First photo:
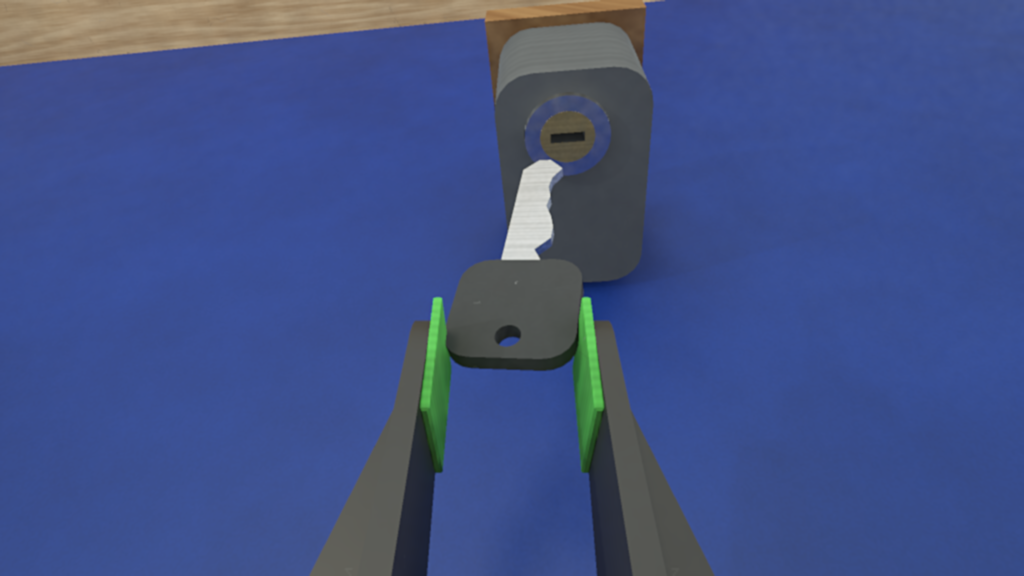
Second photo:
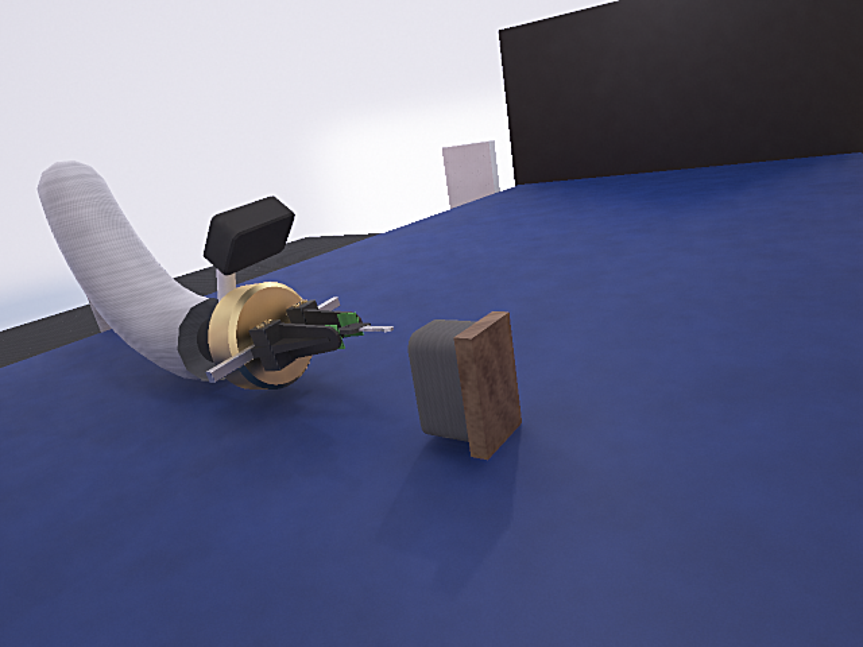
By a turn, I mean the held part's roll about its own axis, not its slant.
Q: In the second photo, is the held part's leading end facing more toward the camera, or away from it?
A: toward
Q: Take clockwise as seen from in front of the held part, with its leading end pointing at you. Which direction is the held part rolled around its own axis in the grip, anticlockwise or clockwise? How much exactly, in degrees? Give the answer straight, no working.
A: clockwise, 10 degrees
